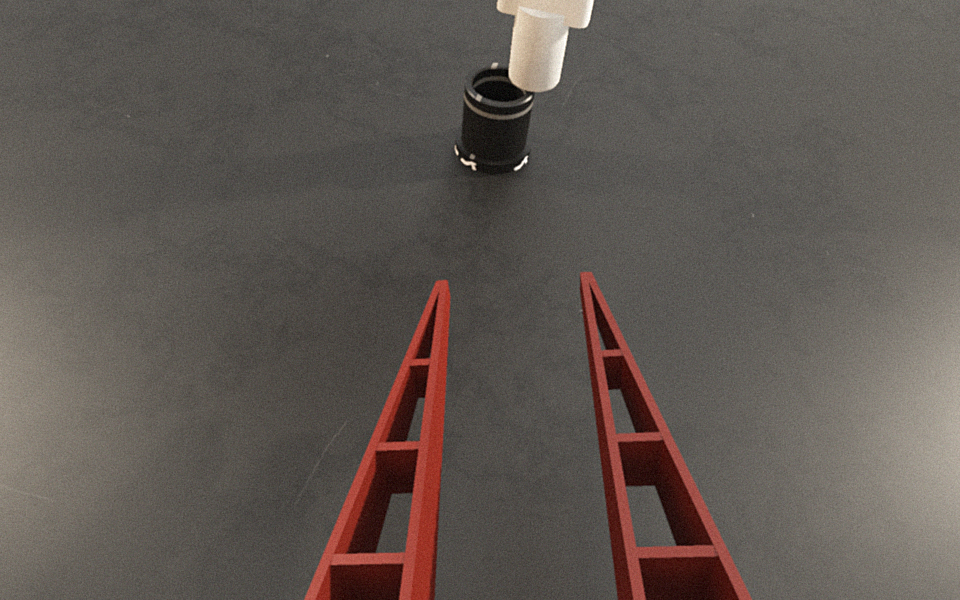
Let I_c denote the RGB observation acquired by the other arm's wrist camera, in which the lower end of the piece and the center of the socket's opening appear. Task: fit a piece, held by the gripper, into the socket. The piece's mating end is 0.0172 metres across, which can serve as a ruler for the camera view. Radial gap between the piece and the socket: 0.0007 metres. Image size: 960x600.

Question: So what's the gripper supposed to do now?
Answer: Tilt the piece's rear end 2 degrees towards the camera, pivoting on its tip. Move the piece 11 mm left and 5 mm towards the camera. Then guide it straight in.
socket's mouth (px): [500, 83]
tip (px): [533, 77]
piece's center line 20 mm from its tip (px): [542, 20]
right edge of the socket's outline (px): [527, 87]
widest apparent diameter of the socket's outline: 55 px
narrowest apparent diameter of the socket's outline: 33 px
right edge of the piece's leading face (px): [557, 80]
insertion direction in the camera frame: [-0.08, 0.58, 0.81]

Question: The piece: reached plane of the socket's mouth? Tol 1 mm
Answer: yes
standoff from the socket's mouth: 0 mm
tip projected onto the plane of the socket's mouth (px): [533, 78]
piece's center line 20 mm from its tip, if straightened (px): [542, 22]
